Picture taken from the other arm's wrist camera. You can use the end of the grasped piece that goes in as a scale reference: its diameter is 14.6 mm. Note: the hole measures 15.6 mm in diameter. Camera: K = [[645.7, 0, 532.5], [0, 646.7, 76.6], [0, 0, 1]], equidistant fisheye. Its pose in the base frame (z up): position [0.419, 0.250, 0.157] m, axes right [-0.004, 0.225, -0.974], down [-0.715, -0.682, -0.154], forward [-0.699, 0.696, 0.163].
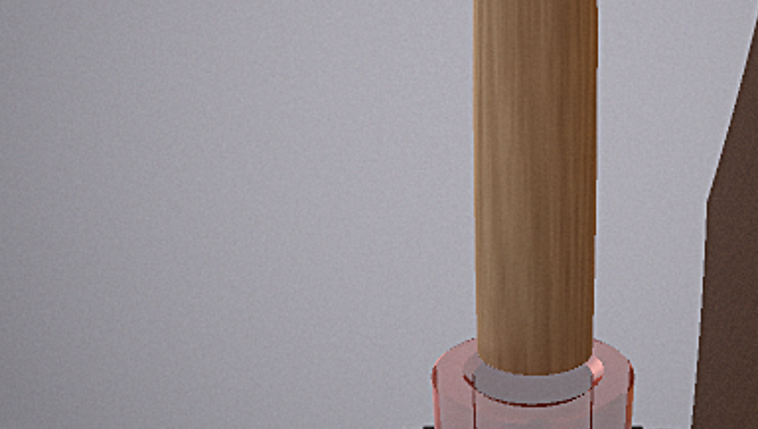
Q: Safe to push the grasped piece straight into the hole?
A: Yes. It's lined up and straight, so slide it straight in.

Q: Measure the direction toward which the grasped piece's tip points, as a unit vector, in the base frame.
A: [-0.74, -0.66, -0.15]

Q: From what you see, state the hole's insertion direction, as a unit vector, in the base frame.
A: [-0.74, -0.66, -0.15]
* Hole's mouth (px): [532, 368]
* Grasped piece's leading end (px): [534, 349]
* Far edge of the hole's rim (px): [533, 343]
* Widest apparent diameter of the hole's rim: 122 px
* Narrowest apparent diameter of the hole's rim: 55 px
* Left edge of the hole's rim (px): [472, 368]
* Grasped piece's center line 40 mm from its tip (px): [535, 29]
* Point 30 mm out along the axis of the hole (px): [532, 138]
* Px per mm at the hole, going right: 7.8
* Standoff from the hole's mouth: 2.7 mm
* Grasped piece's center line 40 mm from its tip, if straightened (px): [535, 29]
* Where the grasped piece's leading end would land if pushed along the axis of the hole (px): [534, 367]
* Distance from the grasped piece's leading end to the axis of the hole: 0.4 mm
